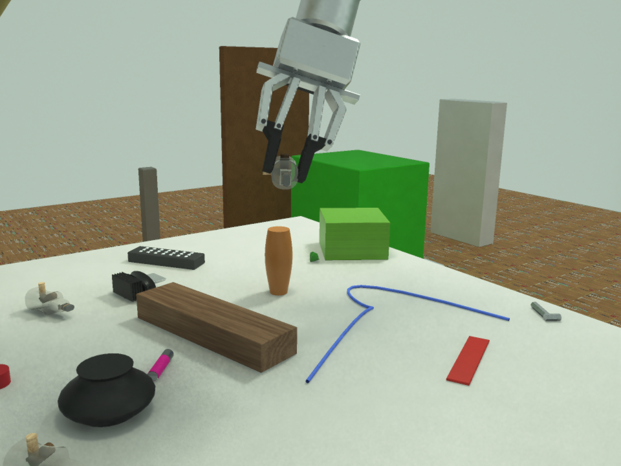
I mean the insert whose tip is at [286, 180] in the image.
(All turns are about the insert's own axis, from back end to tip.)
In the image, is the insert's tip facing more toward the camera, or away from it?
toward

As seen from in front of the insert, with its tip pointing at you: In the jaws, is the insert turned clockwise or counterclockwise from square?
counterclockwise

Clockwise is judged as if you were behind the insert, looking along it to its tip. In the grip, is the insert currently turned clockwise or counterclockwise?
clockwise
